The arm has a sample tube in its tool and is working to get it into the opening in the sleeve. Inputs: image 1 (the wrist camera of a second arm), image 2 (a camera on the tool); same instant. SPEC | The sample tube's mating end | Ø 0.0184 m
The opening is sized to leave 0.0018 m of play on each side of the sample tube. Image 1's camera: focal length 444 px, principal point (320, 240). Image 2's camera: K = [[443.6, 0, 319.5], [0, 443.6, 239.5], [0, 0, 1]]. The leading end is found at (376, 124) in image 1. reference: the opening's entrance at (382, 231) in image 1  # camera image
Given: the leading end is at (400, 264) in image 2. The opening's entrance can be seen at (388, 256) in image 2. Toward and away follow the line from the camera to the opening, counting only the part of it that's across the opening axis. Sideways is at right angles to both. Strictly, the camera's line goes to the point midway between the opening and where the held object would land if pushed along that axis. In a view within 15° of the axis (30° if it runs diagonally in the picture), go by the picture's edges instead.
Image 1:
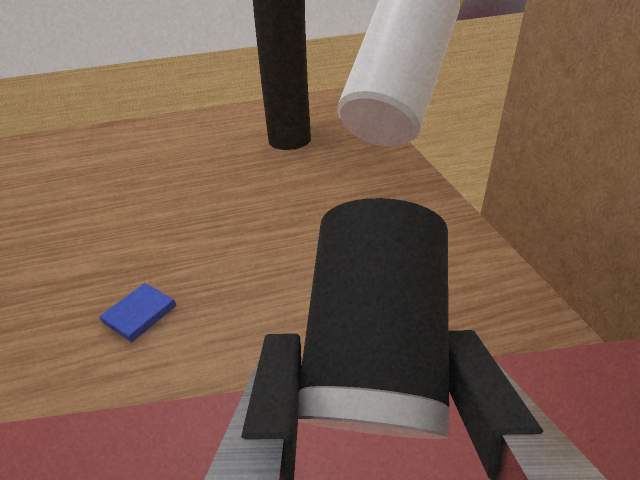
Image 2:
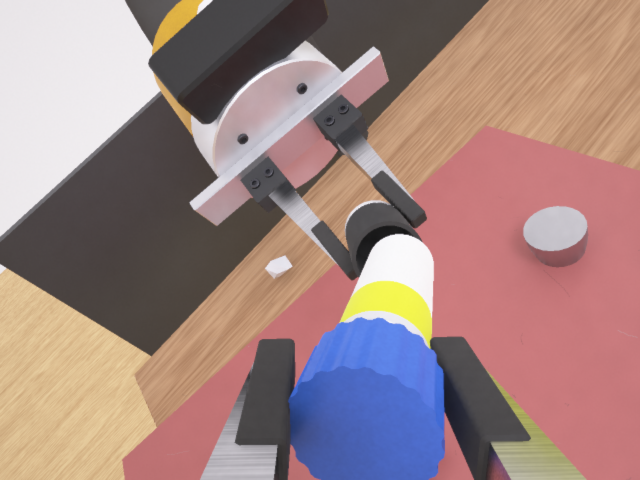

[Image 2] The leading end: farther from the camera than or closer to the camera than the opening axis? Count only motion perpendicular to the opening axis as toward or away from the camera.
closer
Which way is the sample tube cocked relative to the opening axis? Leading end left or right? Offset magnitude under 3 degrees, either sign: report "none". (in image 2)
right
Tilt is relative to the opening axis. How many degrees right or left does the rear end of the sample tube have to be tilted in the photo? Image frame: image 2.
14° right.
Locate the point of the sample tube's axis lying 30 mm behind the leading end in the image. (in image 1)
(415, 16)
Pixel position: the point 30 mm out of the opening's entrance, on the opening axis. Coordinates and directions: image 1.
(389, 114)
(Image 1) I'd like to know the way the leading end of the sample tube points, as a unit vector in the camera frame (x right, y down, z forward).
[-0.33, 0.90, -0.28]
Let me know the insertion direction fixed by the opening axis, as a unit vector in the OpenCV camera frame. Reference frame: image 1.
[-0.12, 0.89, -0.43]
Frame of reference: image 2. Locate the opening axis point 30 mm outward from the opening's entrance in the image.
(406, 291)
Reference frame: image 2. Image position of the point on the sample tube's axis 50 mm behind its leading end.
(378, 360)
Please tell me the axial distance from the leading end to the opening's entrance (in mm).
23.1 mm
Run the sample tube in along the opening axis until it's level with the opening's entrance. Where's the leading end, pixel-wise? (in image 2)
(387, 241)
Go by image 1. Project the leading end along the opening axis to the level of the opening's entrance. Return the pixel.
(369, 219)
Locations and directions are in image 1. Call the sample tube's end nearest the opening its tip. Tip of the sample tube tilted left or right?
Left
